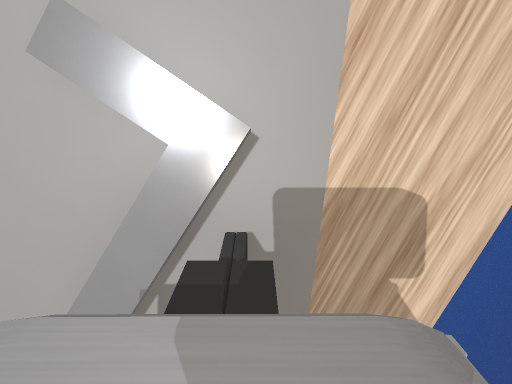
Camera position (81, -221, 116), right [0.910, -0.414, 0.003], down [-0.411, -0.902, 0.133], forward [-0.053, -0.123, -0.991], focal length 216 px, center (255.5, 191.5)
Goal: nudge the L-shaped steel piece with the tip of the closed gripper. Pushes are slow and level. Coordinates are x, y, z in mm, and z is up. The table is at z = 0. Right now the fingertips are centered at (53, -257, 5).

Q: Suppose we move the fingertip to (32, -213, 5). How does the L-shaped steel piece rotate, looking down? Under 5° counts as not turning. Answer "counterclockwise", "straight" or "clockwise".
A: straight
